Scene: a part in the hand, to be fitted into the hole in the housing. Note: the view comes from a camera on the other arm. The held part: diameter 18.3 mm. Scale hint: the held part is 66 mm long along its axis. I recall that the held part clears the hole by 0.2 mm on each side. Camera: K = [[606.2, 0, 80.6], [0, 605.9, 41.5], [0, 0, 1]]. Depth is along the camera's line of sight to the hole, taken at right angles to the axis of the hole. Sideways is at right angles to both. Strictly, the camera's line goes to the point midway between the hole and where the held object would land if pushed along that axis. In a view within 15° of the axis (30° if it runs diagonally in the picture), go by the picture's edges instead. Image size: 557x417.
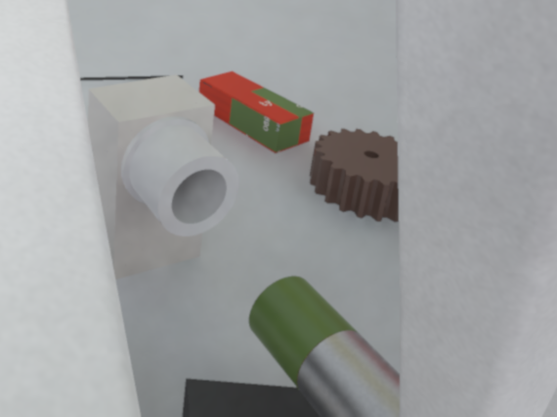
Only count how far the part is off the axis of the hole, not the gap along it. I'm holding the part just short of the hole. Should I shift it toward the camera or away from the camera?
I should shift it toward the camera.
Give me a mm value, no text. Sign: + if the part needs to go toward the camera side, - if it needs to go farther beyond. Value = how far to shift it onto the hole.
5
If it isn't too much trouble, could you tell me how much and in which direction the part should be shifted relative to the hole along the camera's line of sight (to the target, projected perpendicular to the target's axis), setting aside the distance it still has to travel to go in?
5 mm toward the camera
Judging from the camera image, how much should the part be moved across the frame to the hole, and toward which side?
4 mm toward the right
